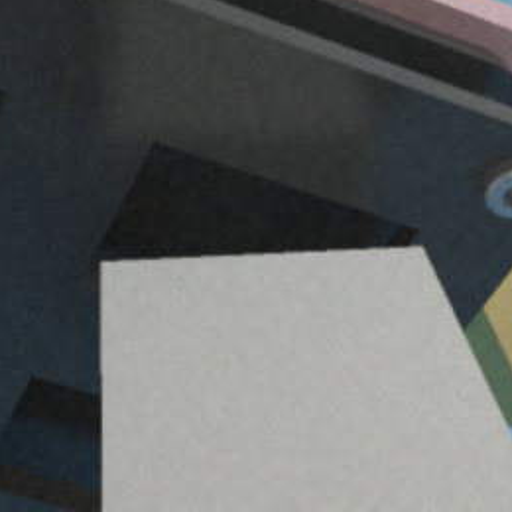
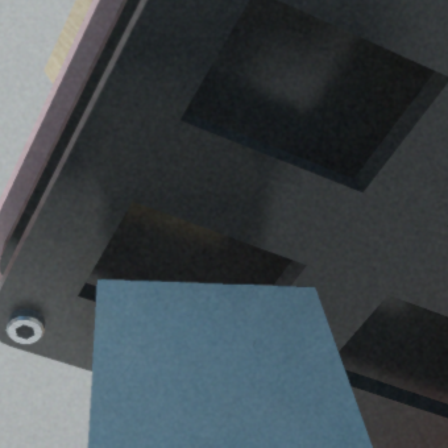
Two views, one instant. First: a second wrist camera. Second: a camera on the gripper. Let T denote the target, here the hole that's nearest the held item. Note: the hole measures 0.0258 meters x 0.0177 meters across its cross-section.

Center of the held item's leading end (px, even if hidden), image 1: (258, 329)
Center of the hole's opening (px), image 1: (247, 257)
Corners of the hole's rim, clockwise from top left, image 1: (153, 140), (420, 229), (328, 360), (79, 284)
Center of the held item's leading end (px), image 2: (199, 328)
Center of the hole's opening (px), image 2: (190, 280)
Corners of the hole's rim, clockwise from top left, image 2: (132, 201), (307, 265), (241, 350), (77, 296)
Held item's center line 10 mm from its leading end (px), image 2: (209, 409)
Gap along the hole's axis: 7.6 mm
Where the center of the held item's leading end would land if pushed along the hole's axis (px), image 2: (190, 280)
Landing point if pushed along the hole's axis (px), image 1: (247, 257)
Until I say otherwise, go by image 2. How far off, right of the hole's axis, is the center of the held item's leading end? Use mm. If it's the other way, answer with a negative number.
0.0
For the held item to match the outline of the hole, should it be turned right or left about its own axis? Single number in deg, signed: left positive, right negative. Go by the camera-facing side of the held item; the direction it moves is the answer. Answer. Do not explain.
-23.7
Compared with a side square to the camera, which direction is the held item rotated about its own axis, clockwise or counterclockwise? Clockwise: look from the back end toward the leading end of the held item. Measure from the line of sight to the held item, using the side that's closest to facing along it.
Clockwise
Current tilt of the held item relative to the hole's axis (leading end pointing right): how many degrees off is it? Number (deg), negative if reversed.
2.5
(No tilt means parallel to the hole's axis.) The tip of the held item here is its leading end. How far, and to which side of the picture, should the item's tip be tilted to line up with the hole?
2.5° to the left
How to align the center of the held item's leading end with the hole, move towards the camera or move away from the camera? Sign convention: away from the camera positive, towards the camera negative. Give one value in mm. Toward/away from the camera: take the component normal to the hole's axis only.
0.0
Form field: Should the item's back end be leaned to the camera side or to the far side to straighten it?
The back end should be leaned 1.6° to the camera side.
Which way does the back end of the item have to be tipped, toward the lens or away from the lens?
Toward the lens
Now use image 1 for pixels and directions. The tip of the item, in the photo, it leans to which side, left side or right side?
left
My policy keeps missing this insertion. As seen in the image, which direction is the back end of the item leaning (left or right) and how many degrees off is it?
Right, 2.5 degrees
